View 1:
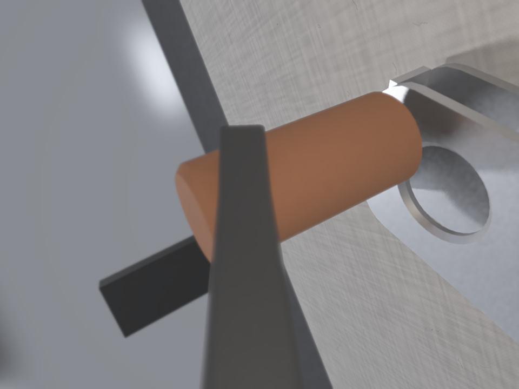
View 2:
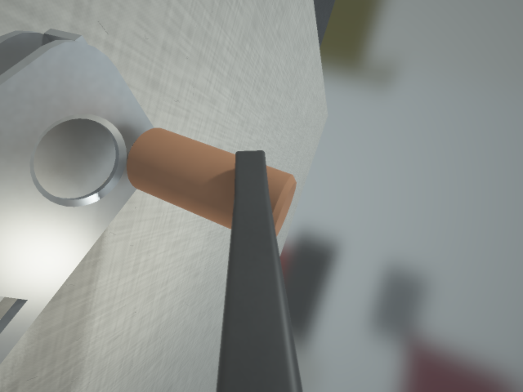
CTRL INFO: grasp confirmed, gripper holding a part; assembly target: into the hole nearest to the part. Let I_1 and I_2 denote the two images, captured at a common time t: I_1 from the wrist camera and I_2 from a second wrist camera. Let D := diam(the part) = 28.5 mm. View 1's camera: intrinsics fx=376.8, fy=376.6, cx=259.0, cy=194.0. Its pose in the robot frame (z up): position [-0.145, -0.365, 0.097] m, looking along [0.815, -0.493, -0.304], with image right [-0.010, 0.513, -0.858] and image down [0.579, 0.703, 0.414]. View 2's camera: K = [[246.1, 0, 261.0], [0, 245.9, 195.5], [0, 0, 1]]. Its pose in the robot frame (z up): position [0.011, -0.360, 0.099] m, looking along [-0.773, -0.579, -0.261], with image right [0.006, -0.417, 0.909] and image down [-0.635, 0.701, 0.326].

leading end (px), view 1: [388, 136]
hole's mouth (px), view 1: [438, 194]
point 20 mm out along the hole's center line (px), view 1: [389, 222]
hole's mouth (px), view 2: [86, 162]
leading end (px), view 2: [149, 158]
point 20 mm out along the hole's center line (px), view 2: [128, 179]
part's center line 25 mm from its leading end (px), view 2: [198, 177]
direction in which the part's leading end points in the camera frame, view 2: [-0.91, -0.35, 0.22]
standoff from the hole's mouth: 7.0 mm
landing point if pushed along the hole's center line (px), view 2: [137, 154]
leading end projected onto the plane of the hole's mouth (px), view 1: [405, 128]

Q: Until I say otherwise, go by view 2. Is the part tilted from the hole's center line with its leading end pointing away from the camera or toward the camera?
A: toward

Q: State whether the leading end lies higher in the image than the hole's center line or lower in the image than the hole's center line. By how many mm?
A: 10.2 mm higher

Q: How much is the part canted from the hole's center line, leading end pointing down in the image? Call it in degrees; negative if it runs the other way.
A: -1

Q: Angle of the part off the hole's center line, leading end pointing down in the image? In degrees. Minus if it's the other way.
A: -1

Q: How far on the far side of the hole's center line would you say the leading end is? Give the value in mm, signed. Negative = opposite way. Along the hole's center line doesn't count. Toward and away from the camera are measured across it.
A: 20.3

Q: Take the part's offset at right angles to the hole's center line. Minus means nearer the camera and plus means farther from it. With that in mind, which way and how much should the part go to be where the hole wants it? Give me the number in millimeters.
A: -20.3 mm

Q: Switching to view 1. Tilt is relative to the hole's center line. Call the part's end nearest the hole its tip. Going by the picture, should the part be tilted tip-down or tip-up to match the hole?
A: tip-up

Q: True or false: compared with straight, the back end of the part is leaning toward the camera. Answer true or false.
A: true

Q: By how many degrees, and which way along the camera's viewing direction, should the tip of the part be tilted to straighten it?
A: 2° toward the camera
